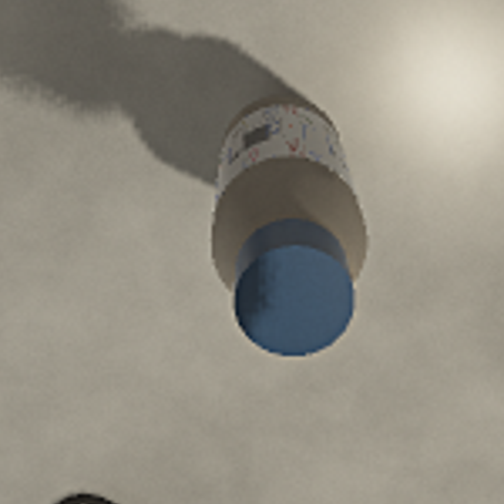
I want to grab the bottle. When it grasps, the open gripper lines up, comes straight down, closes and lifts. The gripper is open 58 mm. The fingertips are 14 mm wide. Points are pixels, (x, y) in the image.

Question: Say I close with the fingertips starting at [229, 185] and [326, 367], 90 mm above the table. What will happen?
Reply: It's held firmly, and lifts cleanly.
